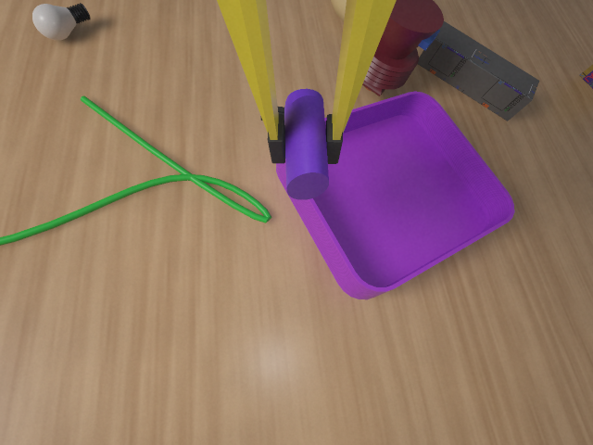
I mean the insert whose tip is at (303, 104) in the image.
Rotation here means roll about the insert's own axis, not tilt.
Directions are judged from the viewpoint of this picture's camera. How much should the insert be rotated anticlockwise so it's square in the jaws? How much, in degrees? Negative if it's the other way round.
9

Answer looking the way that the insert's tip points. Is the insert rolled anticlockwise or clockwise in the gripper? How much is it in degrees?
9° clockwise
